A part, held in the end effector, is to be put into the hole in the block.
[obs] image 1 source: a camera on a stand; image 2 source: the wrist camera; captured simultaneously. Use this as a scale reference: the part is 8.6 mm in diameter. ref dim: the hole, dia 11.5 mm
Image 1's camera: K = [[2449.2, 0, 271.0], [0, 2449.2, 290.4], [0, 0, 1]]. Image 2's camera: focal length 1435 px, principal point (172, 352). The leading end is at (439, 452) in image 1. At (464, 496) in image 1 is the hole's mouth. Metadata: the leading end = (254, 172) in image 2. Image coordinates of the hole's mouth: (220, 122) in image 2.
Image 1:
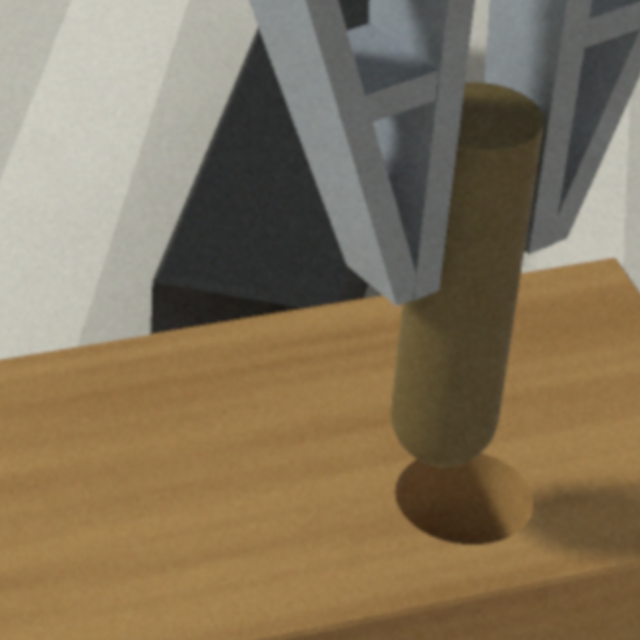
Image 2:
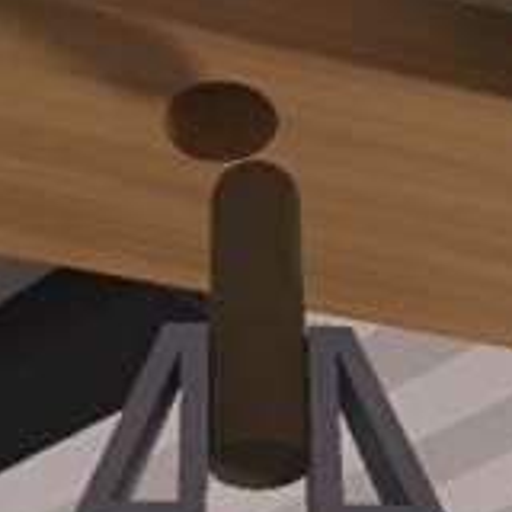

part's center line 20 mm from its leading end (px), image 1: (465, 254)
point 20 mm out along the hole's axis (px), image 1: (491, 306)
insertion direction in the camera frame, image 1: [-0.06, 0.79, 0.62]
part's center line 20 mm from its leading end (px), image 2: (257, 341)
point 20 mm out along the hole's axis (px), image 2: (219, 283)
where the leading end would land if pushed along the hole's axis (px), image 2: (254, 123)
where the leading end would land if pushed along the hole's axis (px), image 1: (431, 511)

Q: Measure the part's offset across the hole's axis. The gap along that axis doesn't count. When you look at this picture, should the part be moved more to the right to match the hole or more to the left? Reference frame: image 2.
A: left
